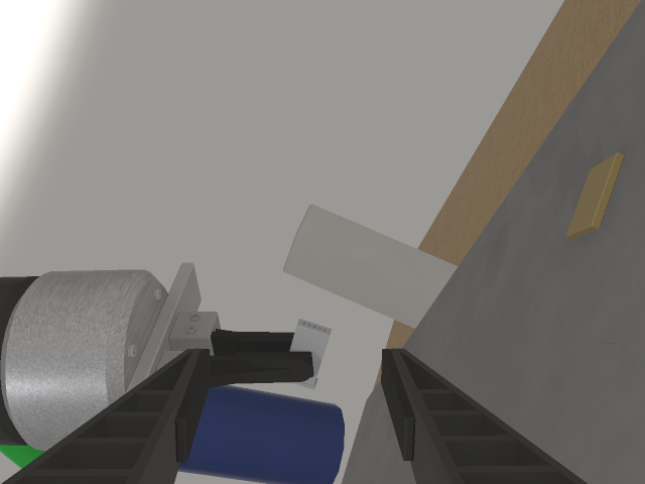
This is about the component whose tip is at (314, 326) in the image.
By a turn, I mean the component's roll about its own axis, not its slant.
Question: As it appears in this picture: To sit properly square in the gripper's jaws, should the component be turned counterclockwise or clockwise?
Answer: Counterclockwise
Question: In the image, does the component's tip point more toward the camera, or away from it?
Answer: Toward
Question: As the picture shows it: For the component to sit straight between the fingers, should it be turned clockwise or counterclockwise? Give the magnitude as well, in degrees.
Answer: Counterclockwise, 8.5°
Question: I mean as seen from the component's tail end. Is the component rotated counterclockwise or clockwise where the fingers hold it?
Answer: Counterclockwise
